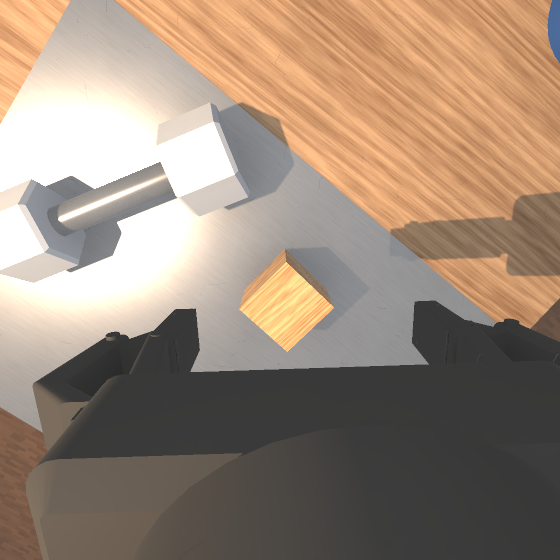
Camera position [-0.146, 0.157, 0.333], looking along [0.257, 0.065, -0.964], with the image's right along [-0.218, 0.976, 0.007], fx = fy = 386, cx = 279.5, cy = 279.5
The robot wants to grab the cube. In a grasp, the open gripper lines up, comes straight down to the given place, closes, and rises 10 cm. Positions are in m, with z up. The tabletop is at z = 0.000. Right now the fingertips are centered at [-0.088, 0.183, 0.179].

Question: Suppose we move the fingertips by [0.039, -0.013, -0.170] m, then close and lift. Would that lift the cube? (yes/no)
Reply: no

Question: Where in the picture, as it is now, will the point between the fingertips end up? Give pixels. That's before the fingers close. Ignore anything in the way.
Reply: [266, 290]
